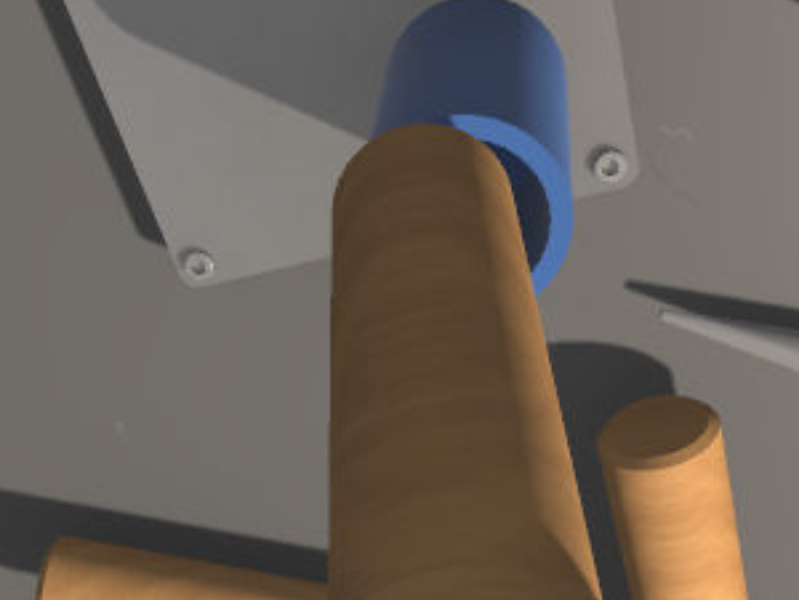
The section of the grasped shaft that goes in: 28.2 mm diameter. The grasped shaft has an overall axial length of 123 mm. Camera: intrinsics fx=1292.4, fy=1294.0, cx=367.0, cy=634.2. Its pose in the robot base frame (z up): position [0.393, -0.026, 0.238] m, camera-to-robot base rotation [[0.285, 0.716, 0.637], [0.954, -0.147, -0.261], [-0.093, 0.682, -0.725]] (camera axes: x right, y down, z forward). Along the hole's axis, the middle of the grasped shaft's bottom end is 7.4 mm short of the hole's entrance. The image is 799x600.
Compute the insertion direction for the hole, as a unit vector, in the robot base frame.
[0.00, 0.00, -1.00]
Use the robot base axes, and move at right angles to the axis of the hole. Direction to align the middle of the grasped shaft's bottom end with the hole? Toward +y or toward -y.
+y
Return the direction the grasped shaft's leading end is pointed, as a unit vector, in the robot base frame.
[-0.03, -0.10, -0.99]
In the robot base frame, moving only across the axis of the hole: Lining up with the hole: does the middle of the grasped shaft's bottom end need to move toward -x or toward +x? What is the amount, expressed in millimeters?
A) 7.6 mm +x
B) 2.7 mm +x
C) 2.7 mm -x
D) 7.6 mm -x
A
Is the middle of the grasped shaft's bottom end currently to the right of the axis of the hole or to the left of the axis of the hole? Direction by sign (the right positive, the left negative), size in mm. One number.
-6.8
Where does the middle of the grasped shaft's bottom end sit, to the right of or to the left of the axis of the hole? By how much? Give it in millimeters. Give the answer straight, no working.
Left, 6.8 mm
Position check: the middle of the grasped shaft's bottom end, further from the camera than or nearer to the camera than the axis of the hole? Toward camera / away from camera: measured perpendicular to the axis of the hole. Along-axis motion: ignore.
Nearer
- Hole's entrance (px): (462, 224)
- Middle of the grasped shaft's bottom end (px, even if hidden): (421, 208)
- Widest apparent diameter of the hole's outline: 174 px
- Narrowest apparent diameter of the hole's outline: 164 px
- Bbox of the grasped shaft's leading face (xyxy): [345, 131, 498, 278]
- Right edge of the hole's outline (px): (549, 234)
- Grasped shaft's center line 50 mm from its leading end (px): (439, 381)
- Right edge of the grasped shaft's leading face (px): (498, 212)
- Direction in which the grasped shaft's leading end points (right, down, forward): [-0.02, -0.69, 0.73]
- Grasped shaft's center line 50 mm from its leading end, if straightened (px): (397, 380)
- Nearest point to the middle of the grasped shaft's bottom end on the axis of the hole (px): (461, 245)
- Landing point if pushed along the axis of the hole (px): (424, 187)
